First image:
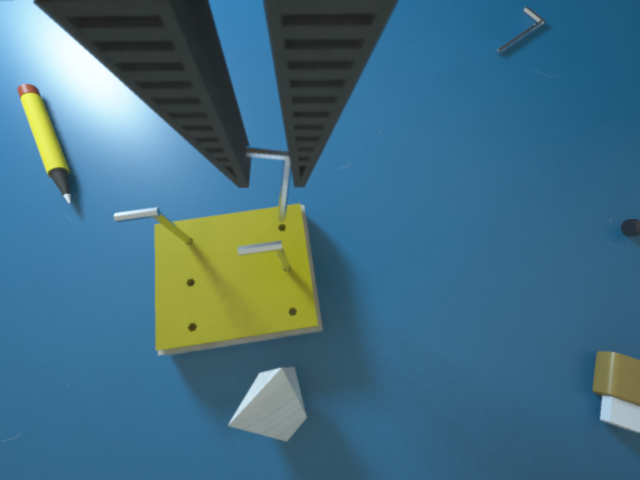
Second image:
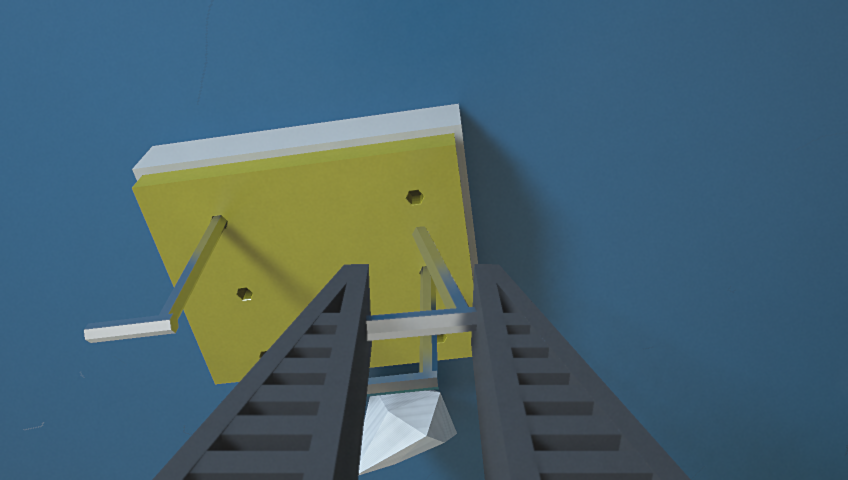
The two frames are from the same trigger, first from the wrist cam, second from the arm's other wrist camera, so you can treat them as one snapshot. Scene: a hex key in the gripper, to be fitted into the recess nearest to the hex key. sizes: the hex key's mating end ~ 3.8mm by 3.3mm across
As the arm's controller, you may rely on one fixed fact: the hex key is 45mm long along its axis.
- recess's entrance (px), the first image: x=282, y=227
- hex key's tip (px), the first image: x=281, y=219
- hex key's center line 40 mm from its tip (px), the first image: x=287, y=160
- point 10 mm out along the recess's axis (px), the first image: x=279, y=220
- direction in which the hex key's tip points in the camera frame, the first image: [-0.15, 0.50, 0.85]
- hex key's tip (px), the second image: x=420, y=233
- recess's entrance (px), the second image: x=414, y=197
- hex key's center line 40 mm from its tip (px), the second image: x=459, y=311
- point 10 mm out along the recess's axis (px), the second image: x=414, y=218
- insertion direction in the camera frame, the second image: [0.00, -0.52, 0.85]
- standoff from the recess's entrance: 1.45 cm
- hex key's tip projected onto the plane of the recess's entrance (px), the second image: x=420, y=201
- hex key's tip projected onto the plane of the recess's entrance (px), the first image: x=284, y=229
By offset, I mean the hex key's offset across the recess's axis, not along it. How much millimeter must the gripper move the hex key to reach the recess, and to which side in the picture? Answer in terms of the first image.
0.9 mm to the left
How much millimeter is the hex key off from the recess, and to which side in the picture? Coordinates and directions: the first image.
0.9 mm to the right
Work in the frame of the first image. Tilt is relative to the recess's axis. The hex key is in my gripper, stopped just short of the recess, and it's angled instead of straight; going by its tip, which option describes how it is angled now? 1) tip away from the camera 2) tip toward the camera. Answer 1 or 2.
2
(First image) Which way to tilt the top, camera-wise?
Toward the camera.
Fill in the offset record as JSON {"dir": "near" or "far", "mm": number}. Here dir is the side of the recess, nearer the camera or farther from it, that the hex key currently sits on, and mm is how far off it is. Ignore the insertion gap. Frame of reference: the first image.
{"dir": "near", "mm": 1.5}
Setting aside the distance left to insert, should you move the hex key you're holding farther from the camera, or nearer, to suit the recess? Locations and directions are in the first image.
Farther
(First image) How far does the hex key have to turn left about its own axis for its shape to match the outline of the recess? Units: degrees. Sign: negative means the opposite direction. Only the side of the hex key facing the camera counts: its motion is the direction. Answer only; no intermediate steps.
-8
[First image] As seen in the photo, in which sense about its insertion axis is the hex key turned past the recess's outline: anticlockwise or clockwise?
clockwise
